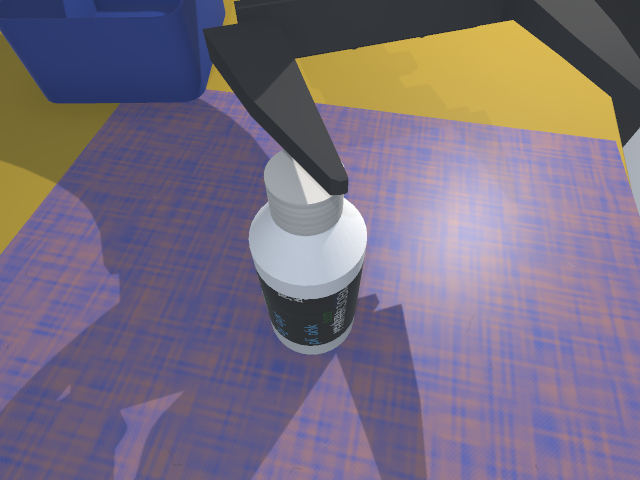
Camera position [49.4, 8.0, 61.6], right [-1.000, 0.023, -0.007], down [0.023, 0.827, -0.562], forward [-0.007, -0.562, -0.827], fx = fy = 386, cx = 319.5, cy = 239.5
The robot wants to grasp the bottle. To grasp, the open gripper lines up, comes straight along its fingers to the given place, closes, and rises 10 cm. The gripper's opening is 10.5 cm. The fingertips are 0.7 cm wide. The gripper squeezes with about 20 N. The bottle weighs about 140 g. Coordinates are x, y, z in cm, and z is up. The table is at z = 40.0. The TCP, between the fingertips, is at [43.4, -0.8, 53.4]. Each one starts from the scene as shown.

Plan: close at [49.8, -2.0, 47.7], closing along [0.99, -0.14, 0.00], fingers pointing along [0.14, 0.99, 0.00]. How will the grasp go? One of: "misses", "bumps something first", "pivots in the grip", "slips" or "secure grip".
secure grip

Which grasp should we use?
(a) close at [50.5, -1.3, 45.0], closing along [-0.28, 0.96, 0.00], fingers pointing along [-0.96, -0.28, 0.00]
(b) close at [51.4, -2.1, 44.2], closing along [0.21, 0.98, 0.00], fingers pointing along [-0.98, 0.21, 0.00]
(a)
